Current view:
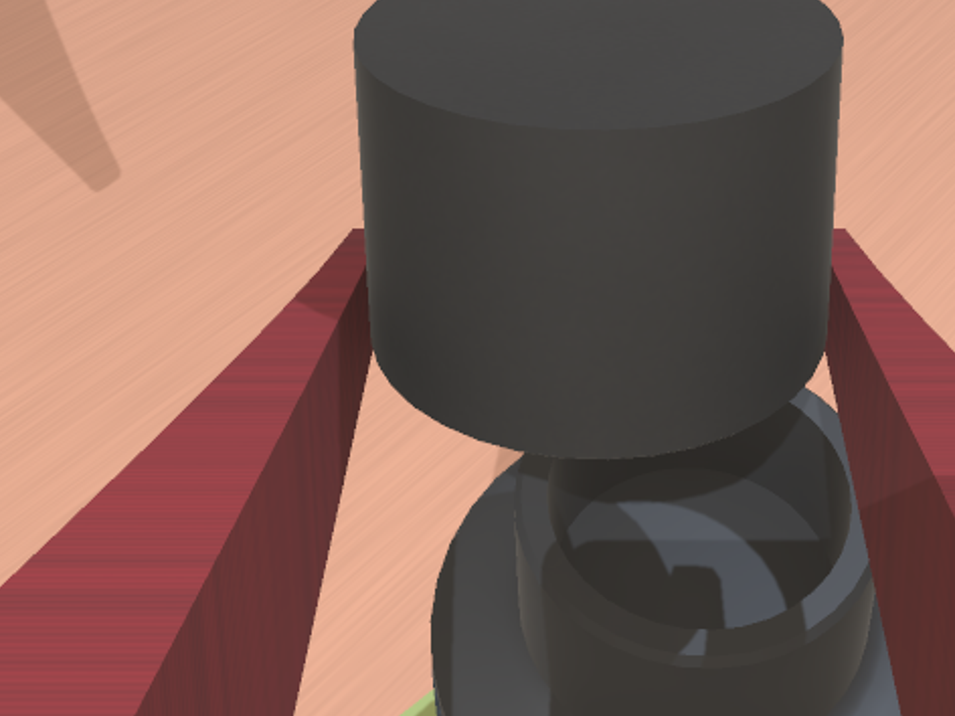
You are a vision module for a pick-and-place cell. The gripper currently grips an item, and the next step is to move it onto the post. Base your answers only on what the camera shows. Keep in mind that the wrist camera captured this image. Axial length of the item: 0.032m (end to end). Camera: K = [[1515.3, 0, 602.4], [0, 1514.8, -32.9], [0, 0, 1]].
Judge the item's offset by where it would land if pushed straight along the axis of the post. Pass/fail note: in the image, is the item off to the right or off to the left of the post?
Off to the left

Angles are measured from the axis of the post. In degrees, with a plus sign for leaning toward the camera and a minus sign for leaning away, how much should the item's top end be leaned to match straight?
+14°

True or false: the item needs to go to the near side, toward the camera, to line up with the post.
True

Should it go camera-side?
Yes.
